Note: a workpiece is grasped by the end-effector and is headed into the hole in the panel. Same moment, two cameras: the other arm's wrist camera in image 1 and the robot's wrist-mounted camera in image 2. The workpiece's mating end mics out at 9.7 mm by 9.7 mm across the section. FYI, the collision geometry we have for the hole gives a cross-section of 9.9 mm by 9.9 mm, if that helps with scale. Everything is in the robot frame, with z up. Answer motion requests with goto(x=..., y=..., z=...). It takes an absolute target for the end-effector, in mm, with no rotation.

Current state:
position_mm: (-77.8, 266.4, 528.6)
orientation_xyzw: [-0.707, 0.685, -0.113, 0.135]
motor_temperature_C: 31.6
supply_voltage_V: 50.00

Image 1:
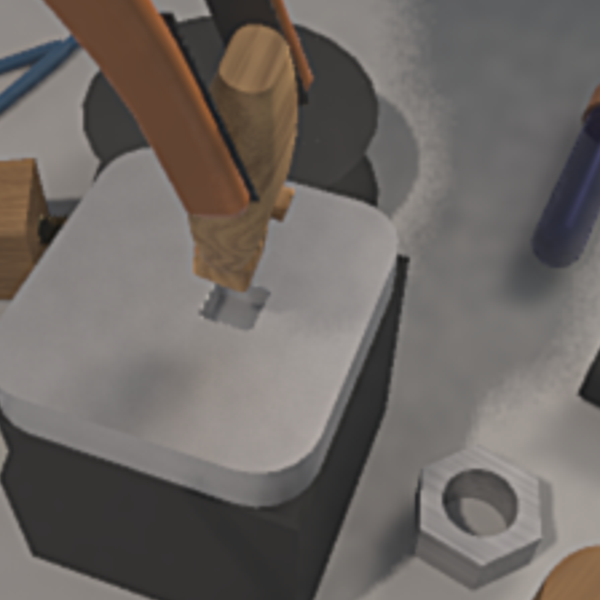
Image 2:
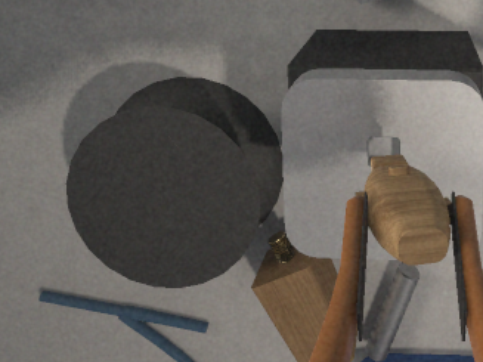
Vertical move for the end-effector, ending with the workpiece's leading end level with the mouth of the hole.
goto(x=-77.8, y=266.4, z=515.4)
